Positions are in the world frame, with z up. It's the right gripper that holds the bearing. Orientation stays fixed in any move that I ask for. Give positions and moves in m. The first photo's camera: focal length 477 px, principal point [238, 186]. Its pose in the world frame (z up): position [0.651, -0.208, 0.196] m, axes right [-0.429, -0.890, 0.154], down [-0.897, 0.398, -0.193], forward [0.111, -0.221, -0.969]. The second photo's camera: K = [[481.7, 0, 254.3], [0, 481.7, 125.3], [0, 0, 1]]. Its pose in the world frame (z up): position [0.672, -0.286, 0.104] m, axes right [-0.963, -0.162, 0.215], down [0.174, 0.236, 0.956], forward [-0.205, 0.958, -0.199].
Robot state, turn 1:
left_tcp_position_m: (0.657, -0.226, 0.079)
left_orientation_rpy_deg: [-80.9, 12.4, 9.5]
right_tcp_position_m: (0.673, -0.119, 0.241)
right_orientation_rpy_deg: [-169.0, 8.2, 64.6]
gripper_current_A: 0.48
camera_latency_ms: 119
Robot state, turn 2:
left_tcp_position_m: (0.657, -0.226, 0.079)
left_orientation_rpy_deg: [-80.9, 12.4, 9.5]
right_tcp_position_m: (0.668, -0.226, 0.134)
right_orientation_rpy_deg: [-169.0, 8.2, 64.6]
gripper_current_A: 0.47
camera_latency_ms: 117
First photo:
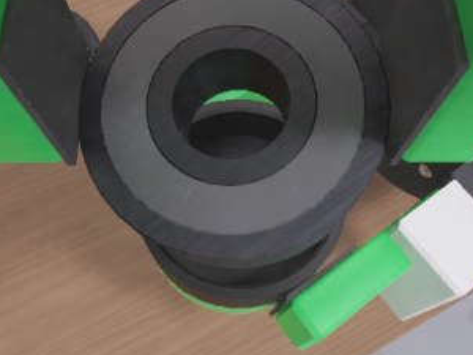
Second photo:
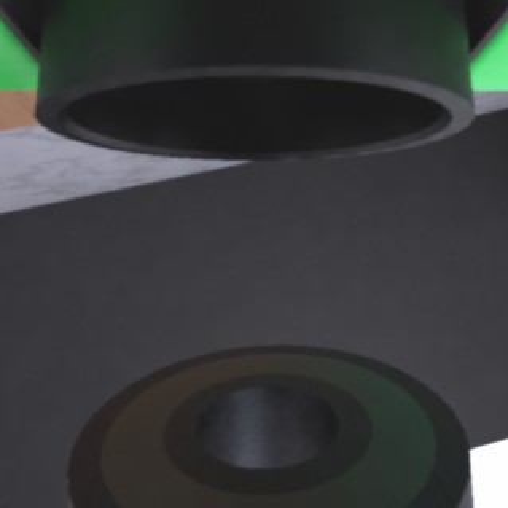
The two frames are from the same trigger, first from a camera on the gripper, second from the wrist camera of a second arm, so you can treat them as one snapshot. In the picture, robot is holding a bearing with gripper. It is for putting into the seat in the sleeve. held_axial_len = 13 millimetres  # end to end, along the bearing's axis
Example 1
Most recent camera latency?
117 ms
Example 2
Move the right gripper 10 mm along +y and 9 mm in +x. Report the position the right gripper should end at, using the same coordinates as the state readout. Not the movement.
(0.677, -0.216, 0.134)
